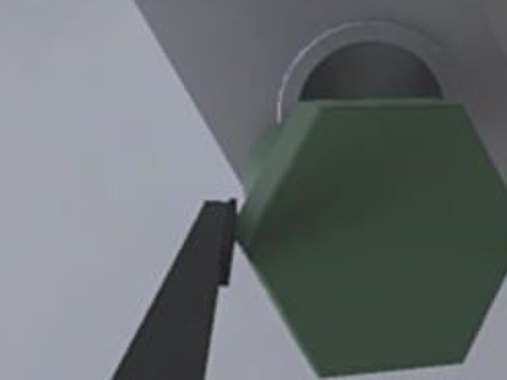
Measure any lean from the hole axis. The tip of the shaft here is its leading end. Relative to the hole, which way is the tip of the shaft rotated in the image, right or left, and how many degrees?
Left, 15 degrees

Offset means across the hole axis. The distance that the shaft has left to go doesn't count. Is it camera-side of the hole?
No.

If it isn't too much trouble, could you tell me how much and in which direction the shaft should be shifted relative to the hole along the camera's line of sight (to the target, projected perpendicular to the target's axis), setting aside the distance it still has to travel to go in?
9.2 mm toward the camera

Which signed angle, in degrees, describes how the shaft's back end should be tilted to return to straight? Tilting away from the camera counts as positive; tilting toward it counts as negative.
+8°

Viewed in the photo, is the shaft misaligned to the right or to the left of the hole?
Left

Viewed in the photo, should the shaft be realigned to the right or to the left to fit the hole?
Right

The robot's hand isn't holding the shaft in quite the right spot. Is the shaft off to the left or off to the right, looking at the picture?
It's off to the left.
